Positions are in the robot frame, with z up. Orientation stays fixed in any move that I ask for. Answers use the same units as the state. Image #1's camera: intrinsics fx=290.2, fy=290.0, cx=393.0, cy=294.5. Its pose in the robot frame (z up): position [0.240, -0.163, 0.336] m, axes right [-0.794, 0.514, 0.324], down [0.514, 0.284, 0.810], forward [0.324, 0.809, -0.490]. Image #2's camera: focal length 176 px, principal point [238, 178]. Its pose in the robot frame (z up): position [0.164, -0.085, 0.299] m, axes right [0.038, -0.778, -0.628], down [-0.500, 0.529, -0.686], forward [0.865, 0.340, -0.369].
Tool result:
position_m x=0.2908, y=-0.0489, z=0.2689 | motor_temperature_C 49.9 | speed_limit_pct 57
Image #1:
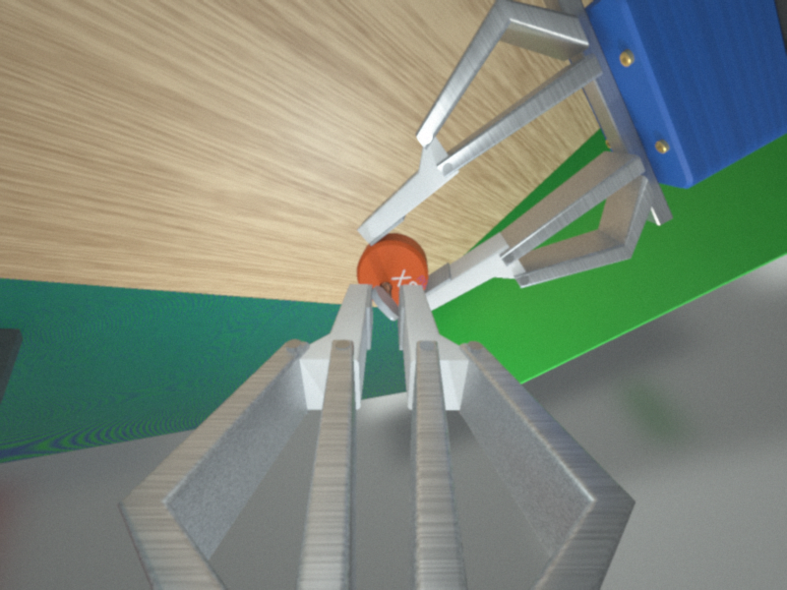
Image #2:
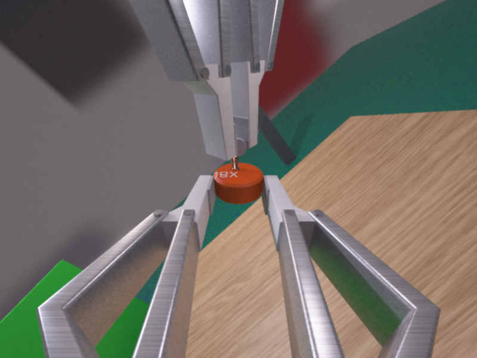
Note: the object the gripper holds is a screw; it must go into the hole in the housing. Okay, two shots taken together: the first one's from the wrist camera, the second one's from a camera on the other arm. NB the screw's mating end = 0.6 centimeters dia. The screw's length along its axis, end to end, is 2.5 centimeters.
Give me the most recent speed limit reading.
57%
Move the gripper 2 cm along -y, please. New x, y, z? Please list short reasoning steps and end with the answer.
Now at x=0.2908, y=-0.0489, z=0.2689
Move by x=0.0000, y=-0.0200, z=0.0000
x: 0.2908 + 0.0000 = 0.2908
y: -0.0489 - 0.0200 = -0.0689
z: 0.2689 + 0.0000 = 0.2689
Final answer: x=0.2908, y=-0.0689, z=0.2689
